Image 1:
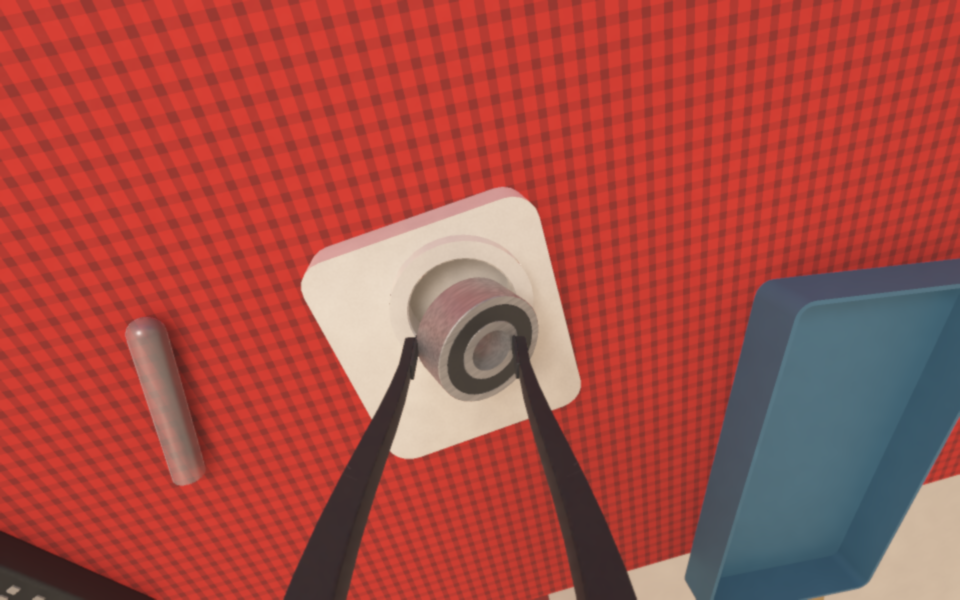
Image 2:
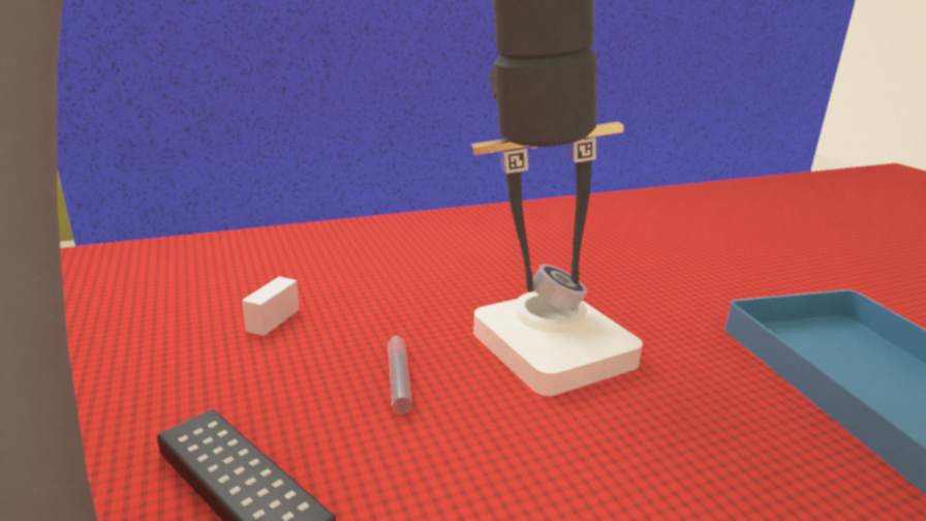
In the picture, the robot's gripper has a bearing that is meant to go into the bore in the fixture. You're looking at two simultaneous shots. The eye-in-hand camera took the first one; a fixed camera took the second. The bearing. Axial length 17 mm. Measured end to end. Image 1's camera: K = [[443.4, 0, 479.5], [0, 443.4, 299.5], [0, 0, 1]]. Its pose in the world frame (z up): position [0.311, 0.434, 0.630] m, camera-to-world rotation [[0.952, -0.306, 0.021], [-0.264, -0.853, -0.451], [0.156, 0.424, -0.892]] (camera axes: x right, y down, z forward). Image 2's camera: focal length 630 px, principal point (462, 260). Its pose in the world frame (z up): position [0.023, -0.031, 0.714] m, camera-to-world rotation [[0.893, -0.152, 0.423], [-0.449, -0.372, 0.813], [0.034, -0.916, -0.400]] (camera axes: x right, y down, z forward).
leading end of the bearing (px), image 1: (467, 329)
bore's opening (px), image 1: (463, 310)
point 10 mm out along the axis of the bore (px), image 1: (466, 322)
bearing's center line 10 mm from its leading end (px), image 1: (481, 341)
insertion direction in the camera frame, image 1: [-0.16, -0.42, 0.89]
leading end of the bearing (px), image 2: (553, 295)
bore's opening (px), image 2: (551, 306)
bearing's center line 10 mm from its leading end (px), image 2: (559, 285)
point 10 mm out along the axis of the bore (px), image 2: (552, 295)
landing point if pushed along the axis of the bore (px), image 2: (552, 307)
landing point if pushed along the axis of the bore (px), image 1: (463, 315)
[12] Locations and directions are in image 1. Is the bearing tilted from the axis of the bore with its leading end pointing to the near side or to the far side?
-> near side
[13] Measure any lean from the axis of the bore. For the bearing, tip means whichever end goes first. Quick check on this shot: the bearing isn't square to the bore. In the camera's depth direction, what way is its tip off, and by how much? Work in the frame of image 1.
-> Toward the camera, 8°
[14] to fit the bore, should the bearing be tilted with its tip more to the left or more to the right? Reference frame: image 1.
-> right
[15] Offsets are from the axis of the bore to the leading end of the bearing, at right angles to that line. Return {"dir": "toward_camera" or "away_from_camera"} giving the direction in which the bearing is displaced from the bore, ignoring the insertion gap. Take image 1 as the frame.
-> {"dir": "away_from_camera"}
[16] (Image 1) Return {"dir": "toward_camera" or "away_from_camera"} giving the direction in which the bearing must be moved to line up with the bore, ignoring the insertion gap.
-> {"dir": "toward_camera"}
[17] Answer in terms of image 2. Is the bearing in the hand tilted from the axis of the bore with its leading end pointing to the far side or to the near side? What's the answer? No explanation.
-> near side
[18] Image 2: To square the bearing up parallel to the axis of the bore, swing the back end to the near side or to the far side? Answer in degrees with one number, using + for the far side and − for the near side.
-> -6
